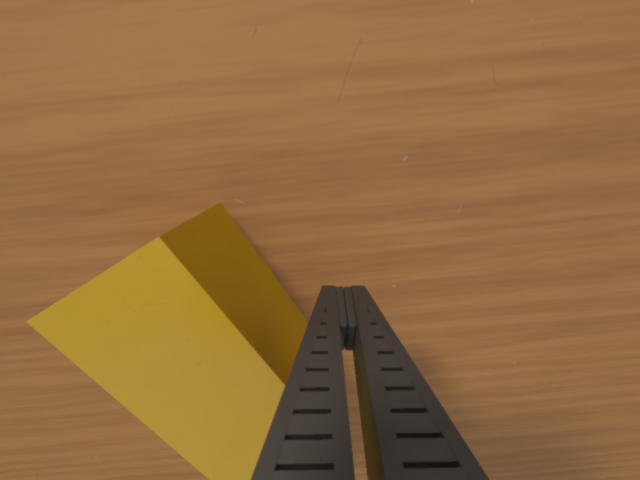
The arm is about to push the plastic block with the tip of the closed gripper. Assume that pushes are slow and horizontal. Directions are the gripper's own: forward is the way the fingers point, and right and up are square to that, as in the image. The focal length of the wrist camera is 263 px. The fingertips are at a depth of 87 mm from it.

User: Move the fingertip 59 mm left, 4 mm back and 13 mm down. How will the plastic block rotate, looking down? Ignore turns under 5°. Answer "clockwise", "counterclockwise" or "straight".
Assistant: counterclockwise

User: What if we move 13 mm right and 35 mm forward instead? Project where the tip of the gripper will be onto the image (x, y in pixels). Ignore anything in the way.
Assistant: [365, 238]

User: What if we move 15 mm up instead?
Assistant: [345, 265]

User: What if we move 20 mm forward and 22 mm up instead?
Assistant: [341, 209]

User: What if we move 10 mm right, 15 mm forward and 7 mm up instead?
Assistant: [366, 253]
